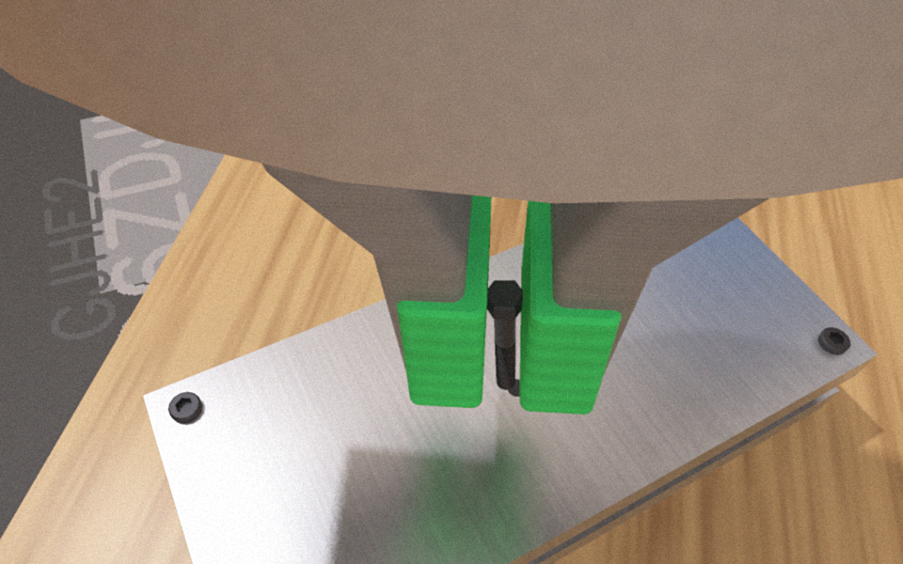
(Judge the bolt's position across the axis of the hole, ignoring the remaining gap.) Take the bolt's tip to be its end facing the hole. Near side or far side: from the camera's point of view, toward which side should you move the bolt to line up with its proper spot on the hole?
Far side
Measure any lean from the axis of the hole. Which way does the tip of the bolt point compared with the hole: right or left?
Right
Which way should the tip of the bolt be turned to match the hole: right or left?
Left
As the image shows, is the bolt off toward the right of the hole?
No
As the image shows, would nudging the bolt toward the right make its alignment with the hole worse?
No
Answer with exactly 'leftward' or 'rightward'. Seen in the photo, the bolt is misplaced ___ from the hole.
leftward
